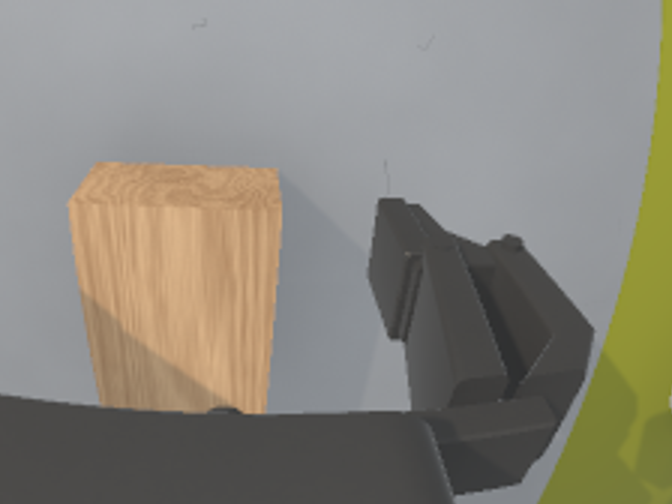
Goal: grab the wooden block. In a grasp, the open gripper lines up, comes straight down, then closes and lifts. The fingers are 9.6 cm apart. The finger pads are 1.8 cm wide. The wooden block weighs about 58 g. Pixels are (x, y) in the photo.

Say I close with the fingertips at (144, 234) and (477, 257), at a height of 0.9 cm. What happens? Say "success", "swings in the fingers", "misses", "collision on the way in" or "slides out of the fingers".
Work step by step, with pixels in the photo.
Way in: a finger hits the wooden block at (110, 297).
Answer: collision on the way in
